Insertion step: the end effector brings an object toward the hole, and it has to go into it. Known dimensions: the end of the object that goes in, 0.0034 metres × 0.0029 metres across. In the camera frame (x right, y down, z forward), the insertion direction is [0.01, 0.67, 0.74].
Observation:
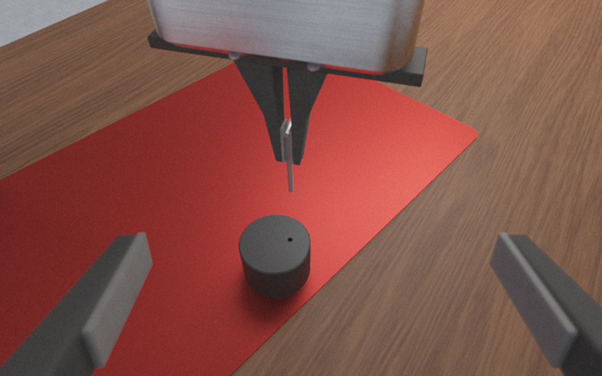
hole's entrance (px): (290, 239)
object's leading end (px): (291, 190)
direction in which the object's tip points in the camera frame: [0.03, 0.67, 0.74]
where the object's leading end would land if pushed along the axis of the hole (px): (293, 232)
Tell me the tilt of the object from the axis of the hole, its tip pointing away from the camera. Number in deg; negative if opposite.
0
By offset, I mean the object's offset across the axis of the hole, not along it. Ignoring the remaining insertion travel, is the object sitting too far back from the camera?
Yes.
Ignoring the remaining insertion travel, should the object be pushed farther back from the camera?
No.
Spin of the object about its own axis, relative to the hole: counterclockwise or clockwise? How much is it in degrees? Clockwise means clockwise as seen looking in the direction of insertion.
Can't tell exactly from this view: somewhere between 23° clockwise and 34° counterclockwise. A closer look or another angle would help.
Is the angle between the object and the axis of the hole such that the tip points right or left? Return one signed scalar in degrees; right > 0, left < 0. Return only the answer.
+1
